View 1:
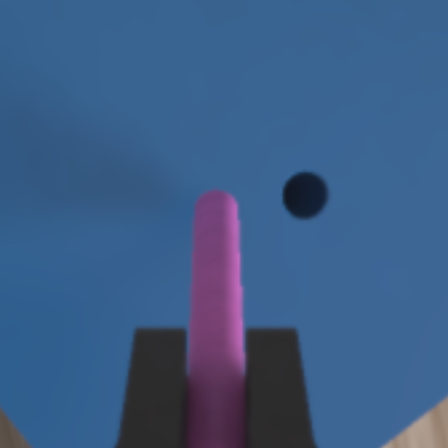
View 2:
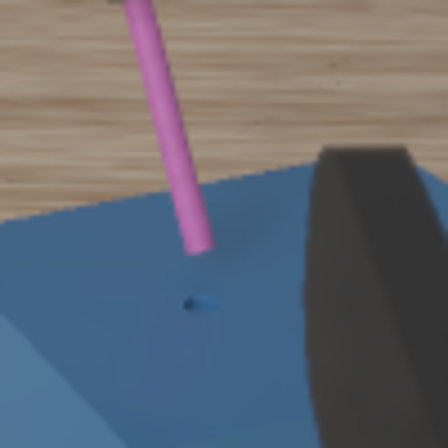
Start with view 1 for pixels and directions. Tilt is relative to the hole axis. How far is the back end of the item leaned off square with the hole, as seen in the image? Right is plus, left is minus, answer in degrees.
-12°
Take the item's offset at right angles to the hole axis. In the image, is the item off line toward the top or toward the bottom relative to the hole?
Toward the bottom
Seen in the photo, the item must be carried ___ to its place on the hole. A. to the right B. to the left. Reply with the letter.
A
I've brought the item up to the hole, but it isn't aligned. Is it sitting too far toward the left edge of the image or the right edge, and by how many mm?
The left edge, 9.8 mm
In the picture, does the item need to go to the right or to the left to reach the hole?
It needs to go to the right.
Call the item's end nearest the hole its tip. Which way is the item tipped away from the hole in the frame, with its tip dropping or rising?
rising
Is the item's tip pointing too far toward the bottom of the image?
No
